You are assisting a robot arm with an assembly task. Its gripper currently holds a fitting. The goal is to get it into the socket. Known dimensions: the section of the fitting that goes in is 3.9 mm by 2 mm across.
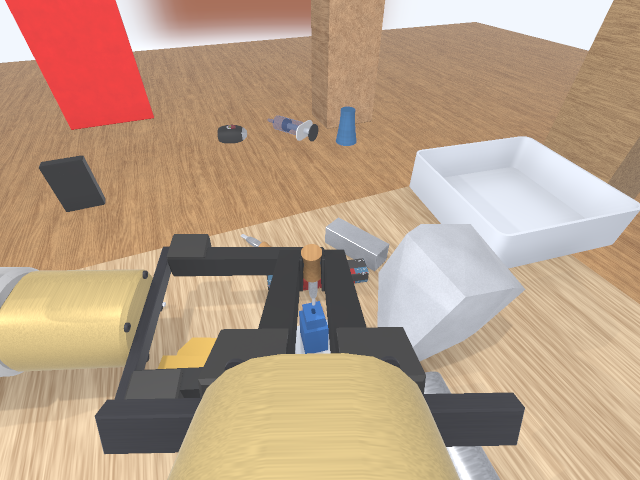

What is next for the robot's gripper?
Turn the fitting 13° anticlockwise, as seen from its upper end. Shift the fitting 0.17 cm further from the camera. Then guide it straight in.
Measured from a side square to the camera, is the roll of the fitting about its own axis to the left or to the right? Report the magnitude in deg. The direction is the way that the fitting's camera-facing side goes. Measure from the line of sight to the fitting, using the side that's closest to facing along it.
Unclear from this view: probably between 37° left and 8° right. I'd look again from closer, or from another side.
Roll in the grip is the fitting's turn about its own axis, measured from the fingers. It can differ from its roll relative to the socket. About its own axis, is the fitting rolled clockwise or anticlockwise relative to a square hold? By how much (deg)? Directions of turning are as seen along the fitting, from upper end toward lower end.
Can't tell exactly from this view: probably between 18° clockwise and 27° anticlockwise. I'd look again from closer, or from another side.
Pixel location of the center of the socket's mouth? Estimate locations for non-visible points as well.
x=313, y=311
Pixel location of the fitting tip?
x=313, y=303
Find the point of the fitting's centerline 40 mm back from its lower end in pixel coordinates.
x=311, y=257
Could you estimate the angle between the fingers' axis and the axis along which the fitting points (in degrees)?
63°
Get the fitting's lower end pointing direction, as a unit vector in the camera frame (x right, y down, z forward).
[0.01, 0.72, 0.69]
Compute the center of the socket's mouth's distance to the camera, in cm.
21.4 cm
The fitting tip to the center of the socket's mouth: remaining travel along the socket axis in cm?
1.06 cm
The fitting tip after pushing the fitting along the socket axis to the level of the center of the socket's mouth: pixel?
x=313, y=313
